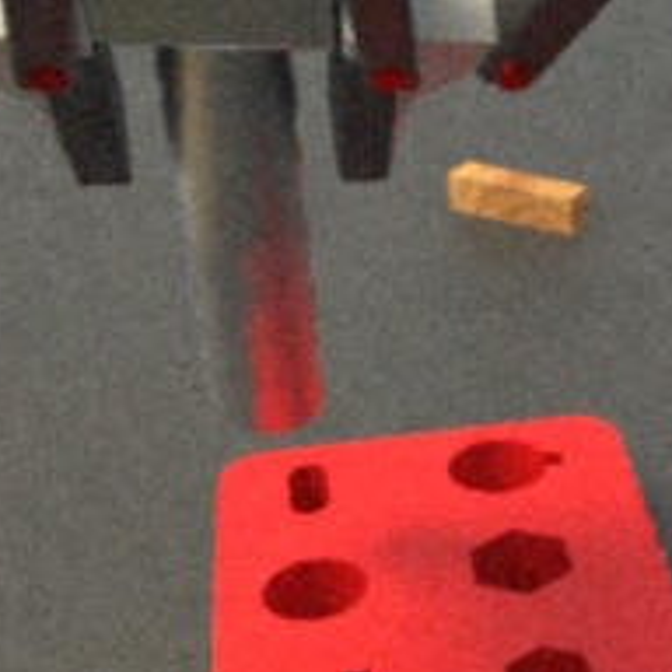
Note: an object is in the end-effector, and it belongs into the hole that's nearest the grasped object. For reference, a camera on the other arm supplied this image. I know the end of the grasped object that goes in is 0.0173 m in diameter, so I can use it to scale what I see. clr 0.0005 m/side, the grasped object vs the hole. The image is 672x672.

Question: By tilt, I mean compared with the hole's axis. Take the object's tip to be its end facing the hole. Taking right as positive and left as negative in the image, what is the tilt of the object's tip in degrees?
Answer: -4°
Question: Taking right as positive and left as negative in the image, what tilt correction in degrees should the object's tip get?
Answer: 4°
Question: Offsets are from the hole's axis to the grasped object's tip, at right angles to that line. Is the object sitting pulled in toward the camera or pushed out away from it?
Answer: Pushed out away from the camera, 6.9 mm.
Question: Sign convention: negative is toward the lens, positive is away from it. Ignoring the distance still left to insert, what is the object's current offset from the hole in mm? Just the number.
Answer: 6.9
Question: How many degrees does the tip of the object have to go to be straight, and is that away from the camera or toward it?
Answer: 12°, toward the camera
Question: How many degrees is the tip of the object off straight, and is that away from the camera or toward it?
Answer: 12°, away from the camera
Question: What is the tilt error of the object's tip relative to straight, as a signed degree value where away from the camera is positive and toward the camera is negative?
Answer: +12°
